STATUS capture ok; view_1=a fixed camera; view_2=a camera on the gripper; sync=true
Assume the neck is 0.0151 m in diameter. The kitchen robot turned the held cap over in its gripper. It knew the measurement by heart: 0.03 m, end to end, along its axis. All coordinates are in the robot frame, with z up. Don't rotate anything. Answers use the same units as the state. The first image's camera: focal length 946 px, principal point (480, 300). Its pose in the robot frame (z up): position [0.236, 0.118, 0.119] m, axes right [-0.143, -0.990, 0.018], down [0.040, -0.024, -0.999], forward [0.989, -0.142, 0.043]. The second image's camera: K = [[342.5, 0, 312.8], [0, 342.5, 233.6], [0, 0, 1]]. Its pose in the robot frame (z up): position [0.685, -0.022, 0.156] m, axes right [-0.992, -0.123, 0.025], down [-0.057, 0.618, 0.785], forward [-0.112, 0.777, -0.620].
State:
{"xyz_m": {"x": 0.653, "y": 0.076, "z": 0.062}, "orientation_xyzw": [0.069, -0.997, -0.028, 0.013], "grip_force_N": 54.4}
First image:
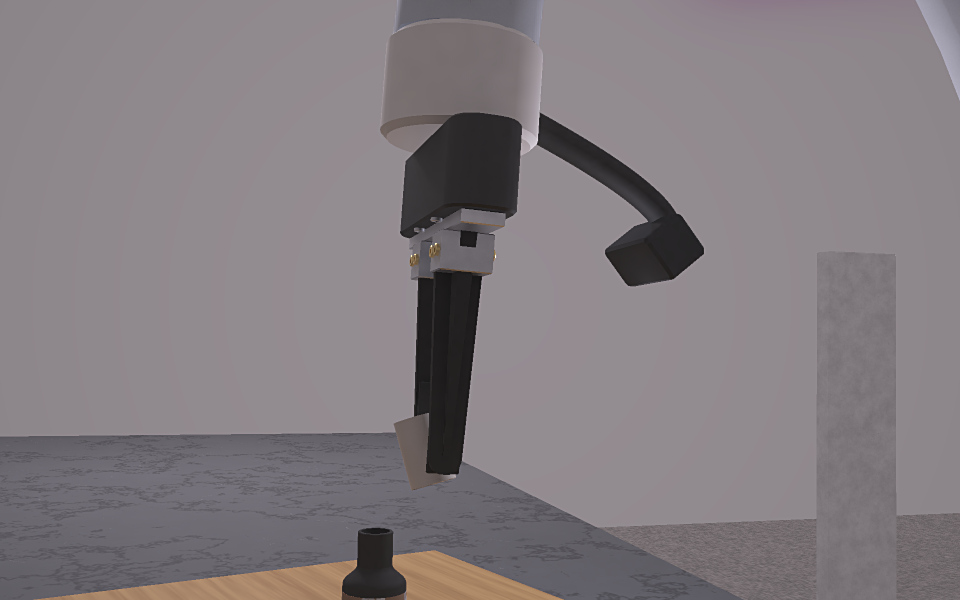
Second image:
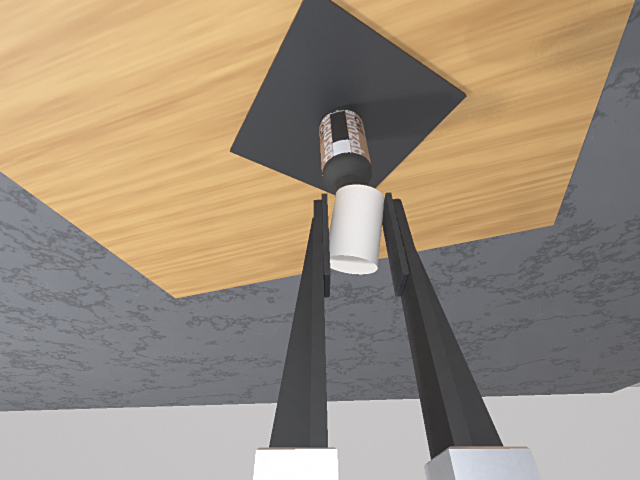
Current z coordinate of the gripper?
0.062
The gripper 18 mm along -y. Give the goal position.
{"x": 0.653, "y": 0.058, "z": 0.062}
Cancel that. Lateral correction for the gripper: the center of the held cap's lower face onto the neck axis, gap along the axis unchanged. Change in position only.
{"x": -0.003, "y": 0.025, "z": 0.000}
